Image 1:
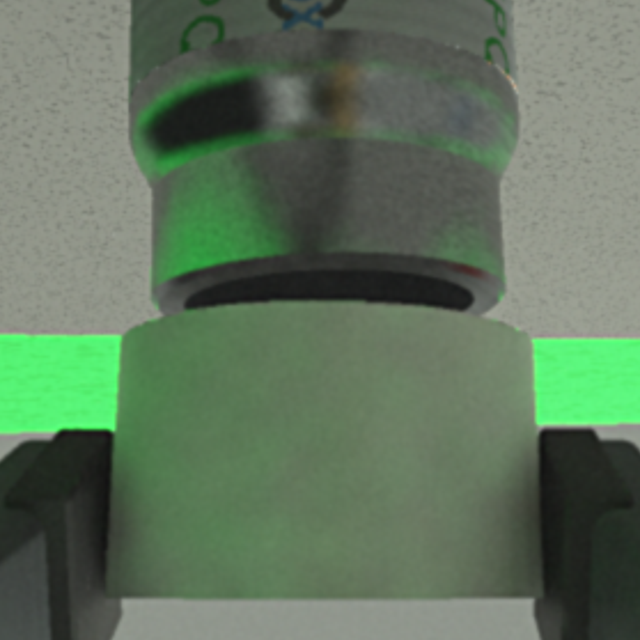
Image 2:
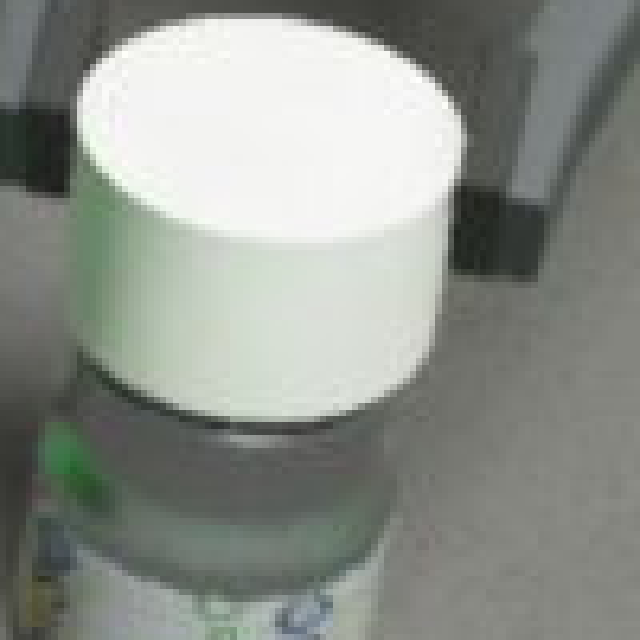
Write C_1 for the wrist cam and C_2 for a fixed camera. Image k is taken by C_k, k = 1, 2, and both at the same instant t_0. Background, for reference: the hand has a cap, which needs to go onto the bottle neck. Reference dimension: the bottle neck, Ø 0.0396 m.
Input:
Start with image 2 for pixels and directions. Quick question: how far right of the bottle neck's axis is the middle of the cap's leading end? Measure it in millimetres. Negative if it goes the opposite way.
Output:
0
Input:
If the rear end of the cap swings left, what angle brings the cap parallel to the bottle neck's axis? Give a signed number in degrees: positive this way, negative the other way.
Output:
-2
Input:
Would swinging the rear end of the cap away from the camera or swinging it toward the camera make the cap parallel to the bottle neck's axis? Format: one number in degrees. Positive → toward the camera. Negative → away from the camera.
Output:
0
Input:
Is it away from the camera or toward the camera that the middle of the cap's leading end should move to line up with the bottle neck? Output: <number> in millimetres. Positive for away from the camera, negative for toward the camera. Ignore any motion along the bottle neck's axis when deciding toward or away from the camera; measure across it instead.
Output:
0
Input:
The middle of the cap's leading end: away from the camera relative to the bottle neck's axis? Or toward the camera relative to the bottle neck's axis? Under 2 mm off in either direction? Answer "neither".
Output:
neither
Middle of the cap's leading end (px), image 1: (328, 347)
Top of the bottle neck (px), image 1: (329, 306)
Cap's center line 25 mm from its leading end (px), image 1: (325, 581)
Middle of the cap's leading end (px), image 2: (245, 306)
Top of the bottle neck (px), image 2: (241, 337)
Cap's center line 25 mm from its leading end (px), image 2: (269, 137)
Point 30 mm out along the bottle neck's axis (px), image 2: (278, 138)
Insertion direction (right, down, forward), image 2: [-0.07, 0.76, 0.65]
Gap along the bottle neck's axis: 5 mm
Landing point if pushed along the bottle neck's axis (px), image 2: (239, 337)
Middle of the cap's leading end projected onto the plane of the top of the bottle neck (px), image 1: (327, 306)
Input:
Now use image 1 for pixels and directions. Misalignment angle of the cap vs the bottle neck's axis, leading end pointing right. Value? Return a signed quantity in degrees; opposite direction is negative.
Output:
2
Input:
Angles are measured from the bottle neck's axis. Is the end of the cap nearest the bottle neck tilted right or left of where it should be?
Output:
right
